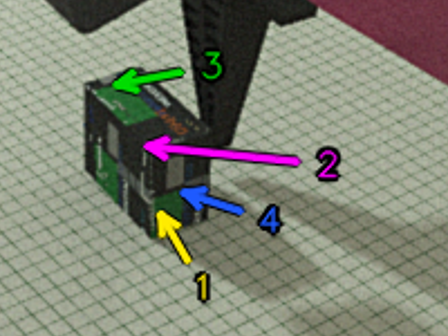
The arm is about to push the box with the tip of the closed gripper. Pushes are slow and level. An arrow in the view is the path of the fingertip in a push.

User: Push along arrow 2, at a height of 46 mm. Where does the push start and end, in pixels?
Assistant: From (296, 161) to (148, 146)

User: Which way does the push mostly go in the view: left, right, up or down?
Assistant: left

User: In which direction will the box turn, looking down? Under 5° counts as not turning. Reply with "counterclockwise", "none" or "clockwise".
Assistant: clockwise
